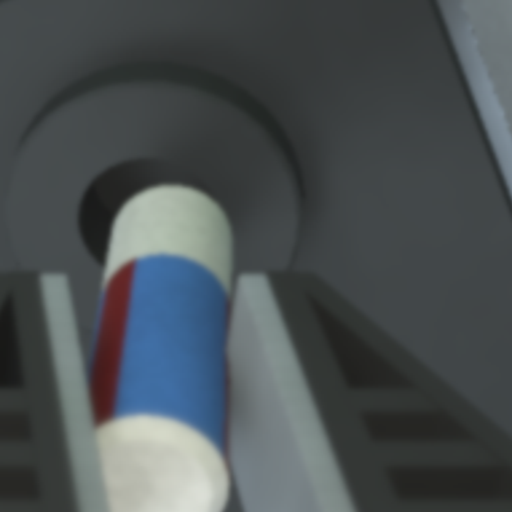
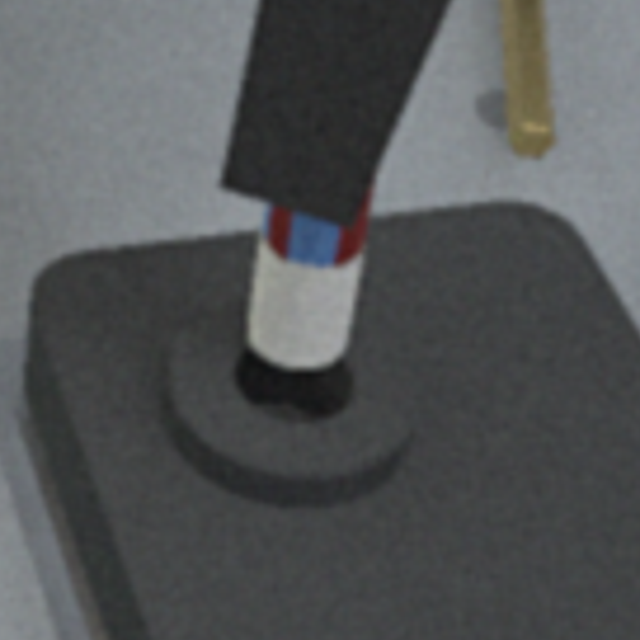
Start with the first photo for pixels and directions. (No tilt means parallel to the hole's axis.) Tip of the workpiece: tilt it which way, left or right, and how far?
2° to the right
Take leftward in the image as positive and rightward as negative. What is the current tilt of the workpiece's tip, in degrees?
2°
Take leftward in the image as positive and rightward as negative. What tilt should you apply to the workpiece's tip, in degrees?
-2°
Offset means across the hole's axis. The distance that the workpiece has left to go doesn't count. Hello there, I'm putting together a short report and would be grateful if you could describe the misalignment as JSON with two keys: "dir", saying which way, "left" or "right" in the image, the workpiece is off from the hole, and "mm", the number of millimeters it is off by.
{"dir": "right", "mm": 2}
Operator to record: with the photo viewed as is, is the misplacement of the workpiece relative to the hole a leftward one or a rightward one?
Rightward
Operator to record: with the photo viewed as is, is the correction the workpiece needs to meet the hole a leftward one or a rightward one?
Leftward
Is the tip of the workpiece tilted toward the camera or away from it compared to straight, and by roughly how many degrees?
Away from the camera, 2°
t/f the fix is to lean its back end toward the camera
false
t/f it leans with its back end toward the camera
true
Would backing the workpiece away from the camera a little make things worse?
No
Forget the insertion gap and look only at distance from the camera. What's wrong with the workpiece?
Too close to the camera.
